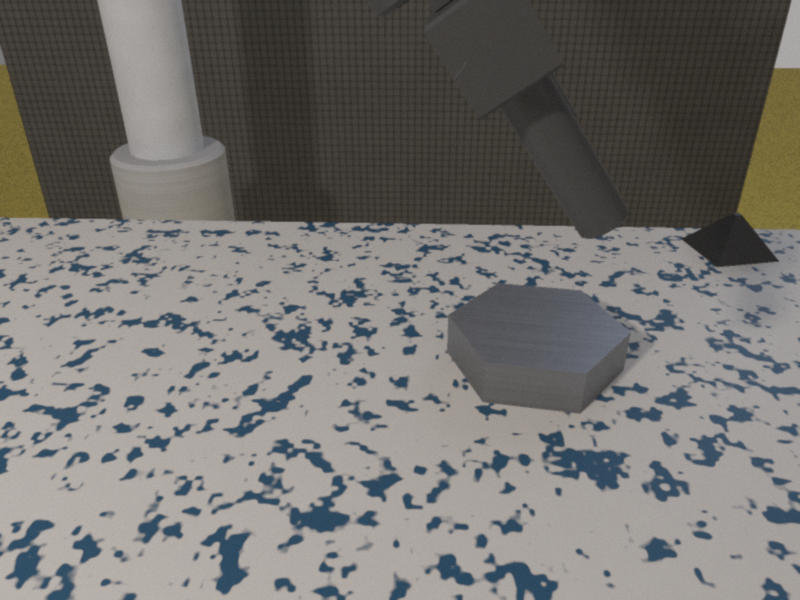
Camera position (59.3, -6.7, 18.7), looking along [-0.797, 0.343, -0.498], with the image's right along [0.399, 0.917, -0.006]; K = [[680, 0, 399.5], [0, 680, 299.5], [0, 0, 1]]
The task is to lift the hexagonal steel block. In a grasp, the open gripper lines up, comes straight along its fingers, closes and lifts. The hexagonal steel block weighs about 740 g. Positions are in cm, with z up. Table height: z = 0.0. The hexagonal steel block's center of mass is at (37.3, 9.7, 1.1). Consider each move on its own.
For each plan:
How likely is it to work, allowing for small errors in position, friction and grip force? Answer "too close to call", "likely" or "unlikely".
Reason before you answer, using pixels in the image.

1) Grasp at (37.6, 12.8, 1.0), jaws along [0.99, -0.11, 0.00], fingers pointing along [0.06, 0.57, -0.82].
Open fingertips: (548, 289) and (650, 388)
Their height above the table: 1.0 cm
Way in: clear.
The fingers overlap it by 2.0 cm from their tips.
They meet a corner or a slope.
That's too steep for friction to hold.
Answer: unlikely

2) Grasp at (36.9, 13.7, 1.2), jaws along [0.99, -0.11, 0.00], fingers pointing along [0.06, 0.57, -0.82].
Open fingertips: (556, 276) and (658, 370)
Their height above the table: 1.2 cm
Way in: clear.
The fingers overlap it by 1.7 cm from their tips.
They meet a corner or a slope.
That's too steep for friction to hold.
Answer: unlikely

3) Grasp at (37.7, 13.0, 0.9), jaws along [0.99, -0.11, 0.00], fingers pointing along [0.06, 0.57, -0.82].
Open fingertips: (553, 289) and (656, 389)
Their height above the table: 0.9 cm
Way in: clear.
The fingers overlap it by 2.0 cm from their tips.
They meet a corner or a slope.
That's too steep for friction to hold.
Answer: unlikely

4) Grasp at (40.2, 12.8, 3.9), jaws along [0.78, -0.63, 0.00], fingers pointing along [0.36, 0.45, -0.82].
Open fingertips: (645, 365) and (638, 259)
Their height above the table: 3.9 cm
Way in: clear.
Between the pads: nothing. They close 2.3 cm to the side of it.
Answer: unlikely

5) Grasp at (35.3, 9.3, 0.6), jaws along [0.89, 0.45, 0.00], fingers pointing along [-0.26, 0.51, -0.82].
Open fingertips: (431, 302) and (592, 366)
Their height above the table: 0.6 cm
Way in: a finger hits the hexagonal steel block at (592, 363).
Answer: unlikely

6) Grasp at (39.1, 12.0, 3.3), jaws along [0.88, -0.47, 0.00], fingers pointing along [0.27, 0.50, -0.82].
Open fingertips: (629, 370) and (591, 263)
Their height above the table: 3.3 cm
Way in: clear.
Between the pads: nothing. They close 0.8 cm short of it.
Answer: unlikely
